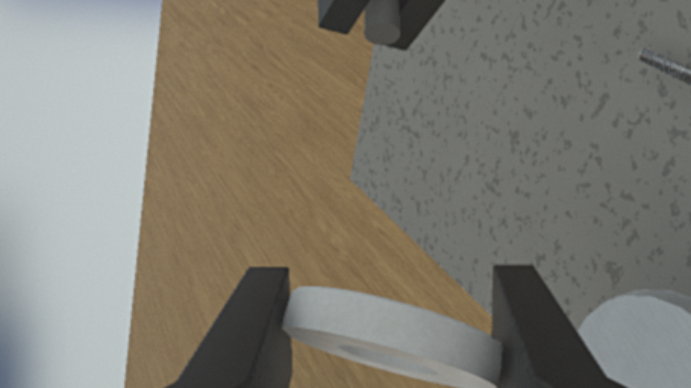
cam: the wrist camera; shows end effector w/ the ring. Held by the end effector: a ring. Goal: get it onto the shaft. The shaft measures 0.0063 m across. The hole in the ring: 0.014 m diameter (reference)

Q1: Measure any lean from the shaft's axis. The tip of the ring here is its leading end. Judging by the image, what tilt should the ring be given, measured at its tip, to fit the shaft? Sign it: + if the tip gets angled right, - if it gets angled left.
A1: -15°

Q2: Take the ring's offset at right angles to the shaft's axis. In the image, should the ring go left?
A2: Yes

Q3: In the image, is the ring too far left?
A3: No

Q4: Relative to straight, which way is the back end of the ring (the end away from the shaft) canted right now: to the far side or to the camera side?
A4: Far side

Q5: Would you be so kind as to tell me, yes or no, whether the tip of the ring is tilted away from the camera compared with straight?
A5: No

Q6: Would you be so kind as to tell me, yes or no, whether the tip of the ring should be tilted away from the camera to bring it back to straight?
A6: Yes
